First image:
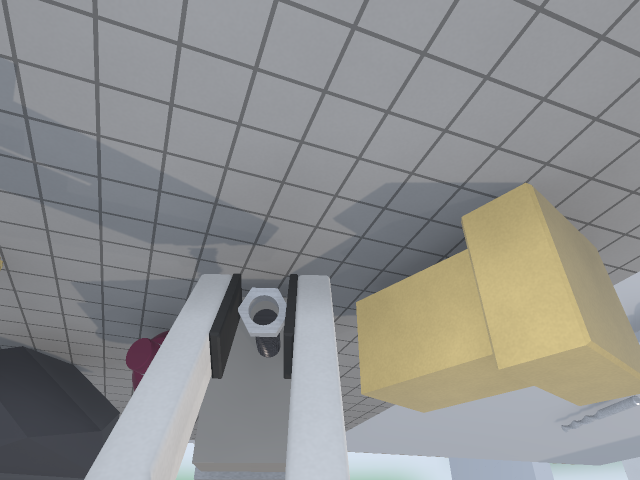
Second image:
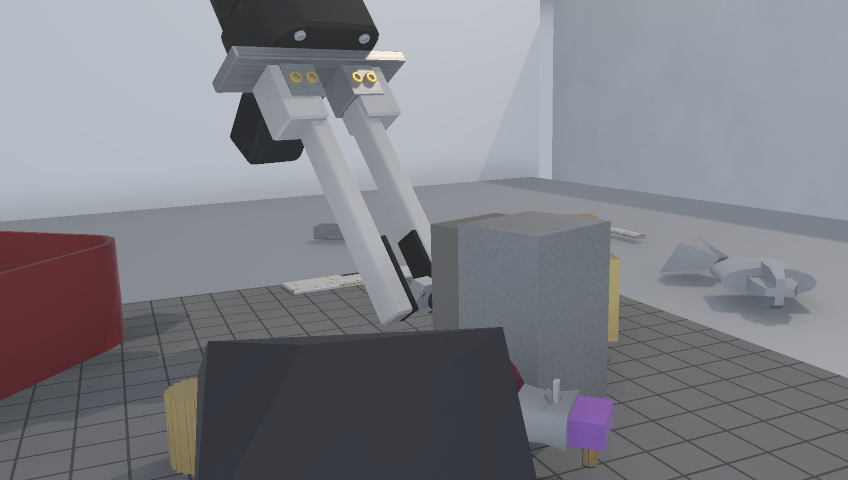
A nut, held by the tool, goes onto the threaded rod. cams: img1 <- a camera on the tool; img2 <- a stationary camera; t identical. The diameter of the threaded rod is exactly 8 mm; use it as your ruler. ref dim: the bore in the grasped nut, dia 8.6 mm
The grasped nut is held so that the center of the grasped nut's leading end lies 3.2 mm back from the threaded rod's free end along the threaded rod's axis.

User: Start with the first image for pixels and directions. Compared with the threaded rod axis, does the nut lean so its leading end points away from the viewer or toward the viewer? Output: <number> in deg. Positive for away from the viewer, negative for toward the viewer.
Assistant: +14

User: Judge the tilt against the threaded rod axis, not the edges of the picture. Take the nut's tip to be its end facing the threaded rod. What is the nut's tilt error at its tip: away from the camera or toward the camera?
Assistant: The tip is off by 14° away from the camera.

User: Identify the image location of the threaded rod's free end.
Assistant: (265, 320)

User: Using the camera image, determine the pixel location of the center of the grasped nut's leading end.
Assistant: (265, 315)

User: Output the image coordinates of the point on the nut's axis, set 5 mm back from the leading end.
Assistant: (264, 311)

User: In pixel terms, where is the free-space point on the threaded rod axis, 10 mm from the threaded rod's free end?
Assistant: (263, 304)

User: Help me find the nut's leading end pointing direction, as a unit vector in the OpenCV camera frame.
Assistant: [-0.06, 0.37, 0.93]

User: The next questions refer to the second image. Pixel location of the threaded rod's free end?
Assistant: (434, 299)

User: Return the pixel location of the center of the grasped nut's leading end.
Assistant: (429, 298)

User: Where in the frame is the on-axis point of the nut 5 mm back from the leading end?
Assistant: (421, 293)

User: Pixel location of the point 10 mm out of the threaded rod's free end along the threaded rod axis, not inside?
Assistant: (418, 295)

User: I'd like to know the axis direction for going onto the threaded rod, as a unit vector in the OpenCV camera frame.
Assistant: [0.67, 0.13, -0.73]

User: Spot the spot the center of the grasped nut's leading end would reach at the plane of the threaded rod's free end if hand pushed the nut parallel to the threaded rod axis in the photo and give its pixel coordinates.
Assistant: (434, 300)

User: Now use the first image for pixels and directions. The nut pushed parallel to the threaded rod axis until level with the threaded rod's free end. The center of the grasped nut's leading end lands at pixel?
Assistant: (265, 319)
